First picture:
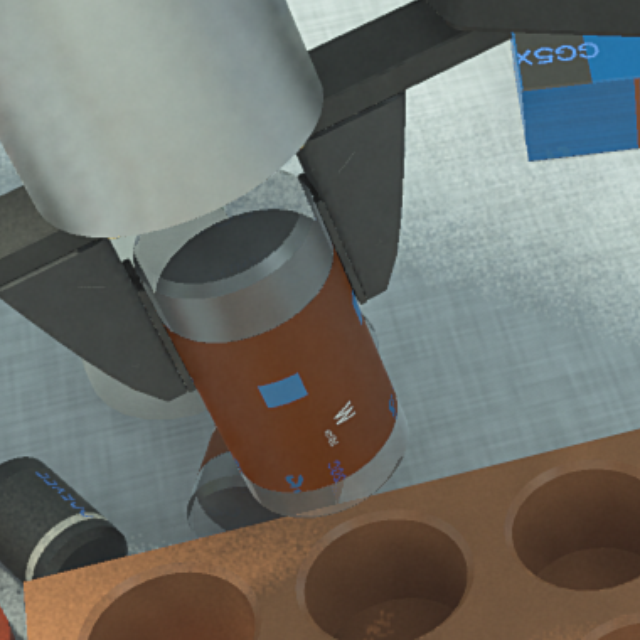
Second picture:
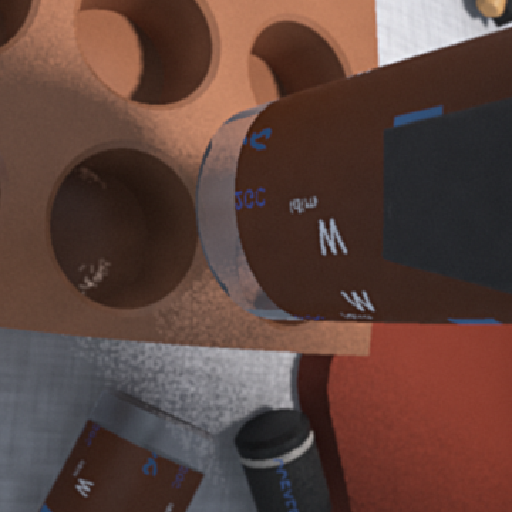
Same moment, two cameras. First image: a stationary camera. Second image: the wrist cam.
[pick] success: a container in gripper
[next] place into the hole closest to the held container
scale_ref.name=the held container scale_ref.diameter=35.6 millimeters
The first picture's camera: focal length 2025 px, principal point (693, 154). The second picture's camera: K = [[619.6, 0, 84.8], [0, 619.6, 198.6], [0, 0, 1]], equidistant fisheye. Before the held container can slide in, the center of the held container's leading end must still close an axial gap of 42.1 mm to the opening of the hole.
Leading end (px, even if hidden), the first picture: (329, 455)
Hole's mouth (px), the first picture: (385, 576)
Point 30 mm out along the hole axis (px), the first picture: (368, 485)
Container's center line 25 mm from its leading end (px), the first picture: (293, 379)
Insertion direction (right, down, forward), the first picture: [0.03, 0.79, 0.62]
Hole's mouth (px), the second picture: (130, 227)
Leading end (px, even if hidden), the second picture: (268, 213)
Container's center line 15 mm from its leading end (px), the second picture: (337, 203)
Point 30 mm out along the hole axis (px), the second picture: (198, 214)
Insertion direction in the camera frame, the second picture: [-0.34, 0.12, 0.93]
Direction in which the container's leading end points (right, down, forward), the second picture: [-0.49, 0.11, 0.86]
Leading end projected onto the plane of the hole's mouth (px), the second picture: (158, 230)
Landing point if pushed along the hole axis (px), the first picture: (355, 585)
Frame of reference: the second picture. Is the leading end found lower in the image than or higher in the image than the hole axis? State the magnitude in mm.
1.8 mm lower
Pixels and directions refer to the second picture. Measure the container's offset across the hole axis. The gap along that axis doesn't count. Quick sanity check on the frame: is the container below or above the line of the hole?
Below
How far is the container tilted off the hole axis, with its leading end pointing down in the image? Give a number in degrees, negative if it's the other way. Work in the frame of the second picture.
-1
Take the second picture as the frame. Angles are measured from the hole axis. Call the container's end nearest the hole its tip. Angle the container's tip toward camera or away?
away
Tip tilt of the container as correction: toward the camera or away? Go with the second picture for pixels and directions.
As correction, the tip should be tilted 9° away from the camera.
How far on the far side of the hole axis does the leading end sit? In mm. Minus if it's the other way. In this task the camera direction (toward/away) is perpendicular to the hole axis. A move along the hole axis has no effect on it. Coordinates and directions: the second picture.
6.7
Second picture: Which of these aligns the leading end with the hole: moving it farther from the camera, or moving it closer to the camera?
Closer
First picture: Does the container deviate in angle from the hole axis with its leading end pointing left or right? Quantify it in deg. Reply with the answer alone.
9 degrees right
